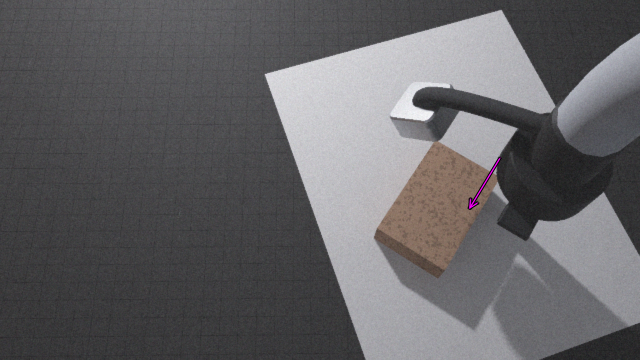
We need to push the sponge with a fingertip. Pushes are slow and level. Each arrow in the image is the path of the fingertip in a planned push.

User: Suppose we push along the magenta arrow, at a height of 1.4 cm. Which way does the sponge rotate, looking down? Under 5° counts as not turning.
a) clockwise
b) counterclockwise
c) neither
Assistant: a
